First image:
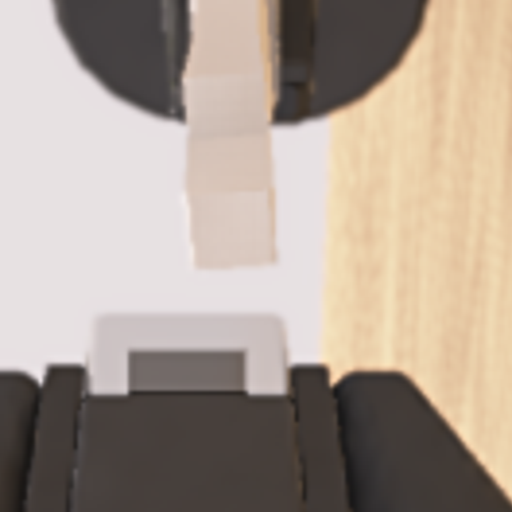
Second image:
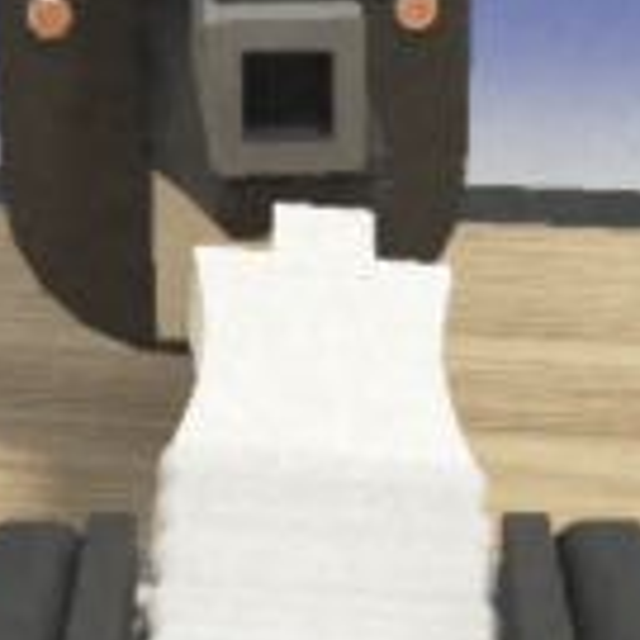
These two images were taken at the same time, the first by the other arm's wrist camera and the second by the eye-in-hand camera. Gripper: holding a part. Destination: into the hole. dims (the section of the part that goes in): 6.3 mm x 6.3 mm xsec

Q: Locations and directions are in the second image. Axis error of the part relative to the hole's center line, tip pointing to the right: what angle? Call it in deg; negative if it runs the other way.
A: 5
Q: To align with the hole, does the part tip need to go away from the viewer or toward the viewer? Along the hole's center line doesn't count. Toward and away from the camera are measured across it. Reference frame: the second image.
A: Toward
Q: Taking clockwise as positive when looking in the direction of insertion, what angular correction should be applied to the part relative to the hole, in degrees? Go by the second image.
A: -5°
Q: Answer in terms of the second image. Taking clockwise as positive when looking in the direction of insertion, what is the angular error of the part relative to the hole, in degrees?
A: 5°
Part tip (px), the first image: [230, 230]
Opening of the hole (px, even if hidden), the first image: [187, 402]
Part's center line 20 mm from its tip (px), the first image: [232, 113]
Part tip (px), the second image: [319, 252]
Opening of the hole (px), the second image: [288, 97]
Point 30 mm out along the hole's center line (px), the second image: [325, 222]
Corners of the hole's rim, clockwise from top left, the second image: [241, 52], [333, 50], [333, 140], [243, 143]
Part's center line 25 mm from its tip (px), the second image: [319, 404]
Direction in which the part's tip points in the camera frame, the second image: [0.00, -0.49, 0.87]
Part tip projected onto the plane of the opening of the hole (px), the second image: [286, 138]
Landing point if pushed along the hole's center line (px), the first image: [239, 400]
